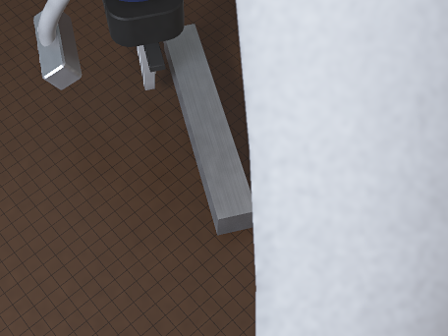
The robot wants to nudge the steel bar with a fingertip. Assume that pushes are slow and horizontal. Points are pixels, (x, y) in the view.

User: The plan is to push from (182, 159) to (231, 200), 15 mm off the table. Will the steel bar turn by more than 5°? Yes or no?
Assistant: Yes
